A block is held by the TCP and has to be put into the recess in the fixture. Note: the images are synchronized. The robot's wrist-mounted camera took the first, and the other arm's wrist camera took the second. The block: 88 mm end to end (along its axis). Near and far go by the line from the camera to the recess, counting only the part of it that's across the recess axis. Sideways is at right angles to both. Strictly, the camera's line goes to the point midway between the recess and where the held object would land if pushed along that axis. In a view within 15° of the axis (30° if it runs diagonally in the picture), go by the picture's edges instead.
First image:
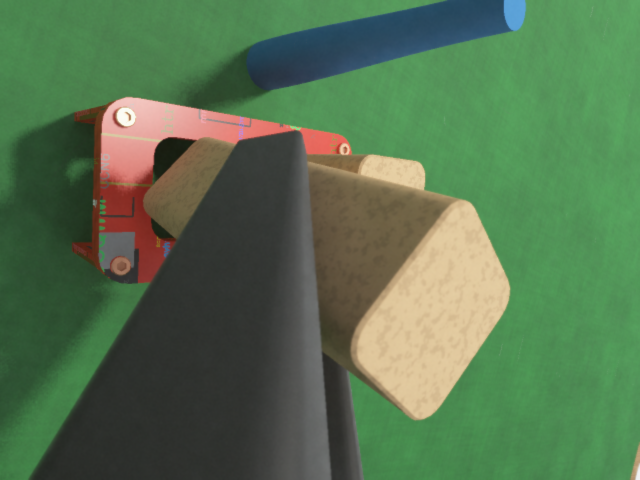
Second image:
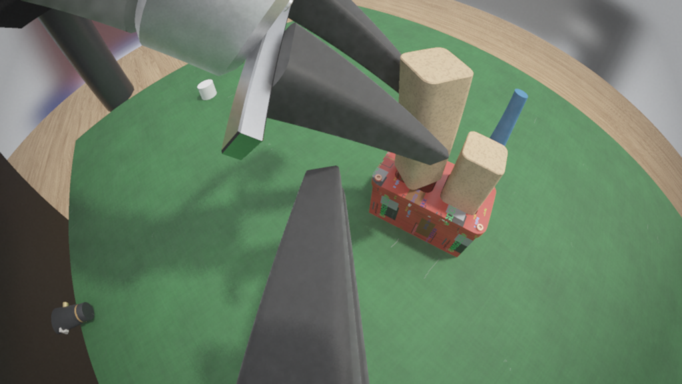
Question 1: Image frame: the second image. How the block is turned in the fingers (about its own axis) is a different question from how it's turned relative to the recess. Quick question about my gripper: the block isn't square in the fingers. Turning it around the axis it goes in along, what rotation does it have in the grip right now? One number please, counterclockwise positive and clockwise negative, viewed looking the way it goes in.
19°
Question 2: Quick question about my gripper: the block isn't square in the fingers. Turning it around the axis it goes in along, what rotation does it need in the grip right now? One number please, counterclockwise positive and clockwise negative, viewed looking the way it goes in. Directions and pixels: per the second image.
-19°
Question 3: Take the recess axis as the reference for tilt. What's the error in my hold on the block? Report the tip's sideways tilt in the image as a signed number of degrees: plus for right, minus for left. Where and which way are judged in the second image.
4°
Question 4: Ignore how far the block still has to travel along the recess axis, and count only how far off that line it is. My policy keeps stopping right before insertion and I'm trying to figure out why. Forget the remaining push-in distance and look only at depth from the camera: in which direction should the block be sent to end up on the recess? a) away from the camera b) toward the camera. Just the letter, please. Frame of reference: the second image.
a
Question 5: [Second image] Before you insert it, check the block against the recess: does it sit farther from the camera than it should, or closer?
Closer
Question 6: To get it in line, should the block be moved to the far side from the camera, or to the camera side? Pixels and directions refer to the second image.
To the far side from the camera, 1.8 mm.
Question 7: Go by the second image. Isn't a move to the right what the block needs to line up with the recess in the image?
Yes
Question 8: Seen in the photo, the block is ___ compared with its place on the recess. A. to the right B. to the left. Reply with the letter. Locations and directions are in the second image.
B
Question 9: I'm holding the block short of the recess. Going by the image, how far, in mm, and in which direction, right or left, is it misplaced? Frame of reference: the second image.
1.2 mm, left
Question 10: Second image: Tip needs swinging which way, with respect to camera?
Toward the camera.
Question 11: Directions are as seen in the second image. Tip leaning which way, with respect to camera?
Away from the camera.
